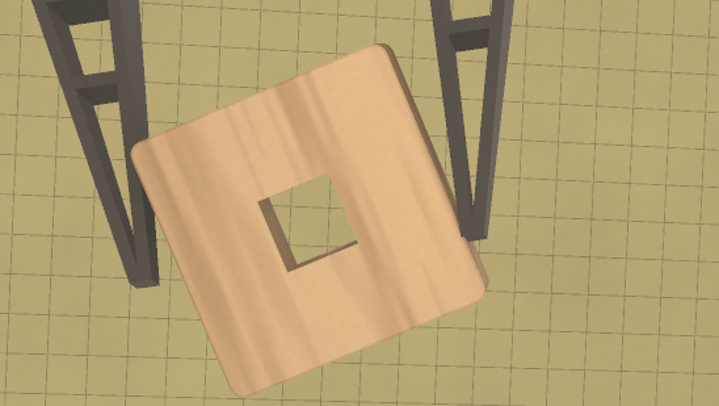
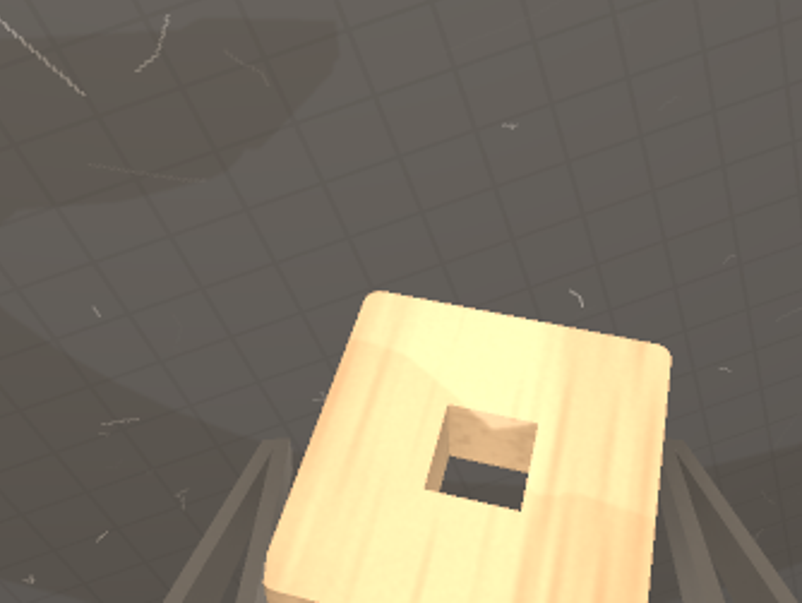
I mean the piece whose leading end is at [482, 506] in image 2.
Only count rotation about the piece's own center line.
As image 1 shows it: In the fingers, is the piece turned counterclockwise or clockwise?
counterclockwise
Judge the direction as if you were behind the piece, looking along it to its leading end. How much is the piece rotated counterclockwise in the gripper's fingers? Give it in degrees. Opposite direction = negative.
-14
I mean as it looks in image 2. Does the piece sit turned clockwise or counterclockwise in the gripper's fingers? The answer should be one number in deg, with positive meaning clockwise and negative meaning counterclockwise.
14
